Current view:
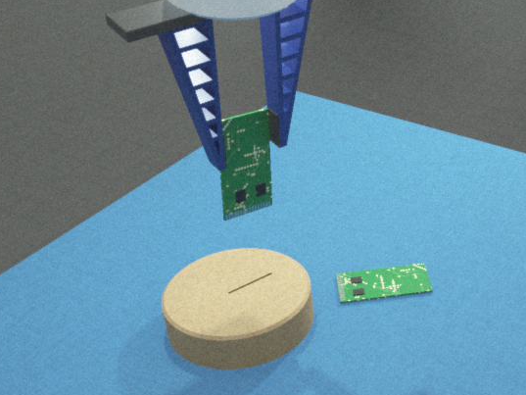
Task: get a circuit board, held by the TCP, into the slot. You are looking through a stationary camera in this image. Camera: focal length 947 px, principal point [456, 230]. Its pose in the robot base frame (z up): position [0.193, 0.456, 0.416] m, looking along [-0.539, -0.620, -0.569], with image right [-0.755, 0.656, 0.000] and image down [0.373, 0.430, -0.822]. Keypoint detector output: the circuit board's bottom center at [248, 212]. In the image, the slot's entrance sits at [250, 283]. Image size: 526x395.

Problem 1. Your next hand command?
Swing the circuit board's rear end 4.4 degrees left and 2.2 degrees closer to the camera, pivoting on its bottom. Move the circuit board 5 mm left and 23 mm farther from the camera. Then slide it straight in.
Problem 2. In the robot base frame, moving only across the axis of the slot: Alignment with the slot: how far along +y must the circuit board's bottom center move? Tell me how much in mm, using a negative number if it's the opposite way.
-23
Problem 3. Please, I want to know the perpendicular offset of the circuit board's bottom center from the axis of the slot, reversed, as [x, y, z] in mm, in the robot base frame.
[-5.0, -22.6, 0.0]
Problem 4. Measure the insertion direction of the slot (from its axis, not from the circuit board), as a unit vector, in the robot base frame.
[0.00, 0.00, -1.00]
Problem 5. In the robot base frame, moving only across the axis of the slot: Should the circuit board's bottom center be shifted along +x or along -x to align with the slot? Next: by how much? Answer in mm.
-x, 5 mm
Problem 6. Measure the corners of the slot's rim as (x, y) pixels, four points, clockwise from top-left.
[227, 292], [271, 272], [272, 273], [229, 293]
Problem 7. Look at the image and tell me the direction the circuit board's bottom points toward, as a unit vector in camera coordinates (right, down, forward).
[-0.06, 0.85, 0.52]
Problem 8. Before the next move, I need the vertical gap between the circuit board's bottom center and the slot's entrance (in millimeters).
71 mm
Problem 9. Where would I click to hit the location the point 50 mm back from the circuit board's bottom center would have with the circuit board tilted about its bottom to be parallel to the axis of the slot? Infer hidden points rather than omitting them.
[237, 141]
